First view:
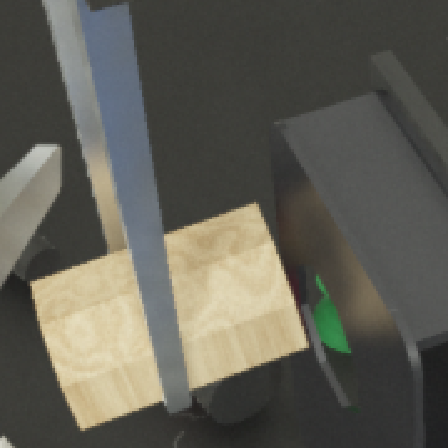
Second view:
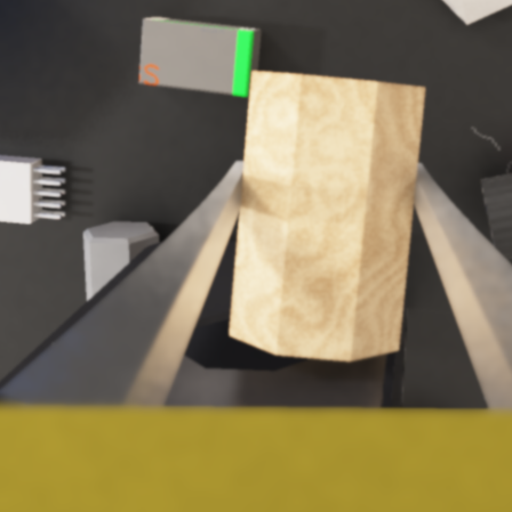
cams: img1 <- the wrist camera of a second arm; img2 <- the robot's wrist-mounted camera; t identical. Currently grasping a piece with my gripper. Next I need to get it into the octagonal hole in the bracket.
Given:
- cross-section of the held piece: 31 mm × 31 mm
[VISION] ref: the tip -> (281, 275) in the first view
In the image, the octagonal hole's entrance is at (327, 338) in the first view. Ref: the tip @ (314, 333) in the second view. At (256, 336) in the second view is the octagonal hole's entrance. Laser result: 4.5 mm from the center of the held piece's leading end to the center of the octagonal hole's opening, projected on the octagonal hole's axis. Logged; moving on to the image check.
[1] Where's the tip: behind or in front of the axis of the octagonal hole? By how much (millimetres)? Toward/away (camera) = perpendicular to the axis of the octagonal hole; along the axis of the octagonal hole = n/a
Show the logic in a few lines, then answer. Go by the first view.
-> The first view: tip at (281, 275), octagonal hole at (327, 338)
The second view: tip at (314, 333), octagonal hole at (256, 336)
Let g be the gap along the axis, d the offset away from the first view's camera, and s the offset downward in the first view
s ≈ -15.2 mm
In the first view it looks 4.7 mm out along the axis: 0.98 g + 0.22 d + 0.01 s = 4.7
In the second view it looks 11.0 mm across the axis (right is positive): 0.77 d - 0.63 s = 11.0
Solving: g = 4.5 mm, d = 1.8 mm
Answer: Behind, 1.8 mm
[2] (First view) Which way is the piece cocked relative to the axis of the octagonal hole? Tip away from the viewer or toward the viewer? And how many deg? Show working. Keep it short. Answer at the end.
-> If it were straight, the piece would be seen about 78° from end-on
It's seen about 87° from end-on
Its tail end leans 87 - 78 = 9° away from the viewer, so its tip points toward the viewer
Answer: Toward, 9°
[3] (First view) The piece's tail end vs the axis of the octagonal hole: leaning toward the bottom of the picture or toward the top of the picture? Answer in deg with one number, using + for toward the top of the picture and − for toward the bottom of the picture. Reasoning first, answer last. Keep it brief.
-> Tip at (281, 275)
30 mm back along its center line: (143, 325)
If it were straight, that would be at (143, 323)
The difference has a component of 1.7 px toward the bottom of the picture
At about 4.92 px/mm, that's 1.7 / 4.92 = 0.3 mm
Its tail end leans asin(0.3 / 30) = 1° that way, so its tip points toward the top of the picture
Answer: -1
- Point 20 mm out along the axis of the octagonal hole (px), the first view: (236, 370)
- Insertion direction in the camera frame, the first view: [0.92, -0.30, 0.24]
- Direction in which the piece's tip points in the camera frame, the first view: [0.94, -0.33, 0.08]
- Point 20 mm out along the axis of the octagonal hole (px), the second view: (253, 241)
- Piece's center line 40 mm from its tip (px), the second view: (334, 123)
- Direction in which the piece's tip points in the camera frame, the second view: [-0.09, 0.99, 0.08]
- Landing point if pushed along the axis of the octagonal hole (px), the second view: (314, 355)
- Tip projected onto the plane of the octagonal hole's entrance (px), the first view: (301, 268)
